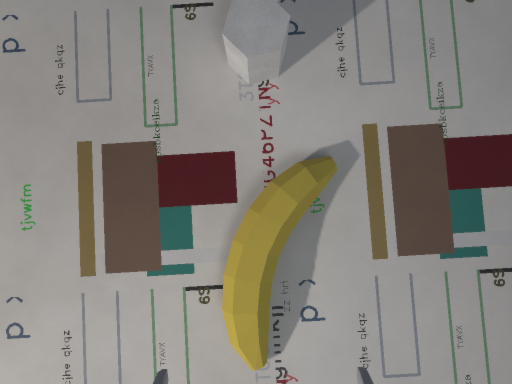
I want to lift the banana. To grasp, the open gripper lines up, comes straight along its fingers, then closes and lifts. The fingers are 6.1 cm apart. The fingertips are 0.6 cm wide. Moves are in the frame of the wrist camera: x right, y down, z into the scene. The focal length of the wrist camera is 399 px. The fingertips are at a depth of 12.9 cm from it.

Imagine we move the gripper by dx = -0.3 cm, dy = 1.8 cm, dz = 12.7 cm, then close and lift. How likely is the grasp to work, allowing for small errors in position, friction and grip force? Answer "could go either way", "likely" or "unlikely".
likely

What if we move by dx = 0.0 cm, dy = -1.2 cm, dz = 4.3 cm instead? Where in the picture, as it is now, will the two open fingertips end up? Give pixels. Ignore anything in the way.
(190, 301) and (331, 300)

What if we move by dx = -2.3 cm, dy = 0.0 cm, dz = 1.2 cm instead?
(109, 359) and (281, 357)
